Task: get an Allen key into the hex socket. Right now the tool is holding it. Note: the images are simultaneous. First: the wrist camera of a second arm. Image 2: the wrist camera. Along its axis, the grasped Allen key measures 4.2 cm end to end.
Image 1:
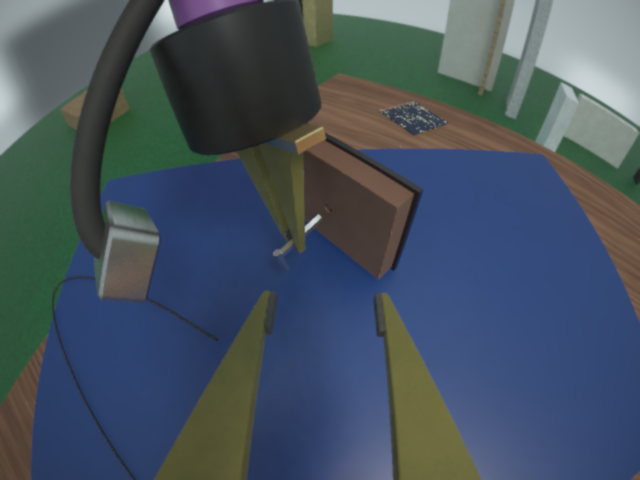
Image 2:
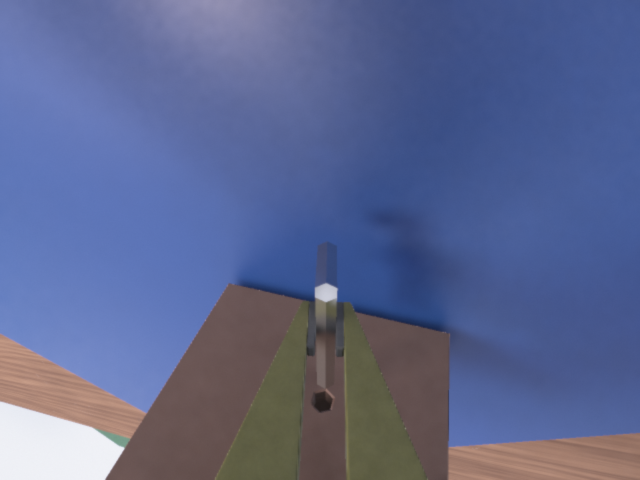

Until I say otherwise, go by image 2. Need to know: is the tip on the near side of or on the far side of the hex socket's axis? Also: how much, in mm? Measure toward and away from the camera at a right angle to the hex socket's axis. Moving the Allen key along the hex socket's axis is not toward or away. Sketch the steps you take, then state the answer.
Image 2: tip at (325, 380), hex socket at (322, 400)
Image 1: tip at (320, 217), hex socket at (328, 208)
Let g be the gap along the axis, d the offset away from image 2's camera, and s the offset to the right in image 2
s ≈ 0.9 mm
In image 2 it looks 5.4 mm out along the axis: 0.39 g + 0.92 d - 0.01 s = 5.4
In image 1 it looks 7.8 mm out along the axis: 0.88 g + 0.32 d + 0.36 s = 7.8
Solving: g = 7.5 mm, d = 2.7 mm
=> 2.7 mm to the far side
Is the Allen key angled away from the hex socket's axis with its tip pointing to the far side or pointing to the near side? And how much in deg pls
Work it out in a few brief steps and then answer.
Tip at (325, 380)
30 mm back along its center line: (326, 310)
If it were straight, that would be at (326, 322)
The difference has a component of 13.0 px to the far side
At about 3.39 px/mm, that's 13.0 / 3.39 = 3.8 mm
Its rear end leans asin(3.8 / 30) = 7° that way, so its tip points to the near side
=> 7° to the near side
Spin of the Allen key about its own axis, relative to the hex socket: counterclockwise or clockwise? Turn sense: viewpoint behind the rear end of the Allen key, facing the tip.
Counterclockwise
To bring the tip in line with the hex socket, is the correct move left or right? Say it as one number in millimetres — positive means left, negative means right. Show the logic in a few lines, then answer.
Tip at (325, 380), hex socket at (322, 400)
Gap along the axis ≈ 7.6 mm
Pushed straight in, it lands at (325, 391)
Its miss has a component of 2.8 px right
Scale that way ≈ 3.2 px/mm
Offset = 2.8 / 3.2 = 0.9 mm
=> 0.9
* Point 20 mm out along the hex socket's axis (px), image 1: (306, 224)
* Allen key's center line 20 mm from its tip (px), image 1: (299, 236)
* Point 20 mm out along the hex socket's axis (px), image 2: (322, 368)
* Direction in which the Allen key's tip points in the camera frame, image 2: [0.01, 0.82, 0.57]
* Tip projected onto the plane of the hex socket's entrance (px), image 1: (328, 211)
